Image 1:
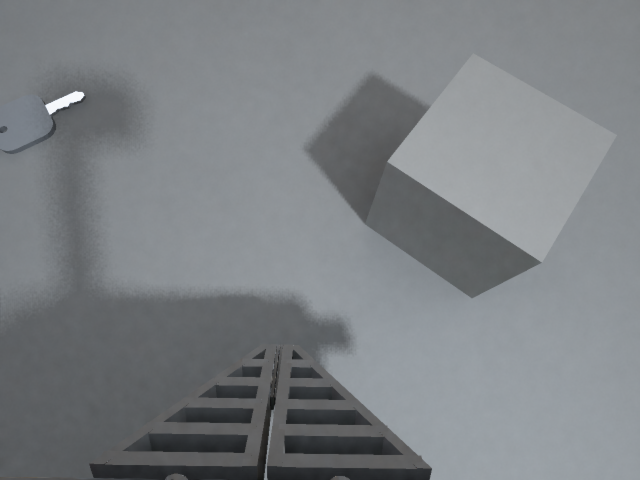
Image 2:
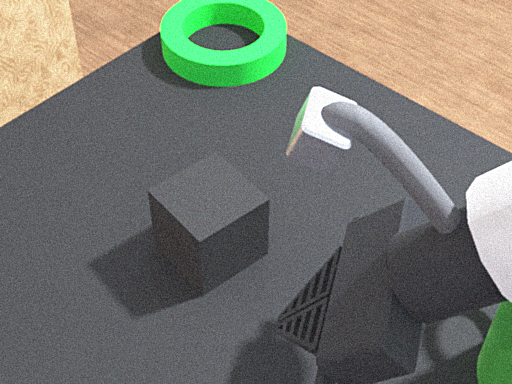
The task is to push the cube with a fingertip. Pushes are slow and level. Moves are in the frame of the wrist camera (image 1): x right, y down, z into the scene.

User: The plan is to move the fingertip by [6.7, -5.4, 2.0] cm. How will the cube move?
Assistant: It slides along with almost no turn.

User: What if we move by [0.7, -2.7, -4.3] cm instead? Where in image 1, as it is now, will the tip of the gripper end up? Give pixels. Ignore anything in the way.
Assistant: [292, 282]
